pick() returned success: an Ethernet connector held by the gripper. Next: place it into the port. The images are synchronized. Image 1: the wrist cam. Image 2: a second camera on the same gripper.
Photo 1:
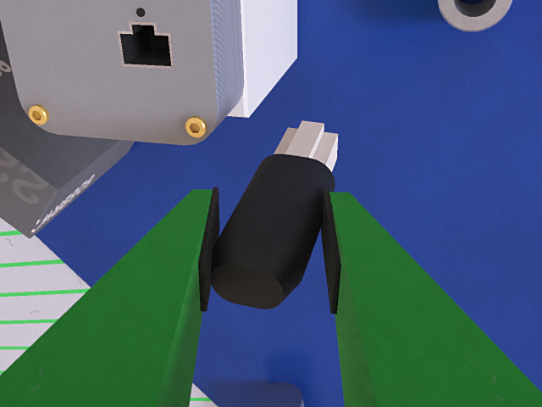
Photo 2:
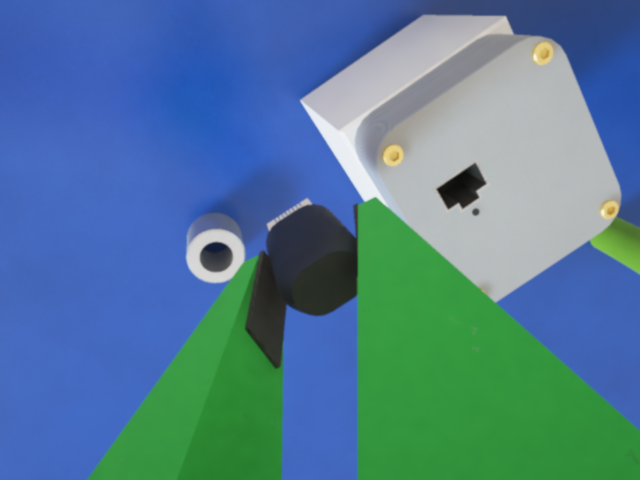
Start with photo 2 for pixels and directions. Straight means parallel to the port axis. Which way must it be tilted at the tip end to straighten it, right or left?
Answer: left
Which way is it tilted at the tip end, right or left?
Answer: right
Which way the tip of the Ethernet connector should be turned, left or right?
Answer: It should be turned to the left.
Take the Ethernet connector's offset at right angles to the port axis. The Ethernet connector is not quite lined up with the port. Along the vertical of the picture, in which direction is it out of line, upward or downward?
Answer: Downward
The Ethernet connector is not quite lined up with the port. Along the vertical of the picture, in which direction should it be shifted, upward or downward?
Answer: Upward
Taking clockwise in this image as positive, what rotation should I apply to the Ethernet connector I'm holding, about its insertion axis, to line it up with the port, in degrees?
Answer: -2°
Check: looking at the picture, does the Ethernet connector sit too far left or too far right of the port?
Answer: Too far left
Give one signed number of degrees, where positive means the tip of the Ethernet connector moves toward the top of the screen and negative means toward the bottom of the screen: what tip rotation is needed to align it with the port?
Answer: 7
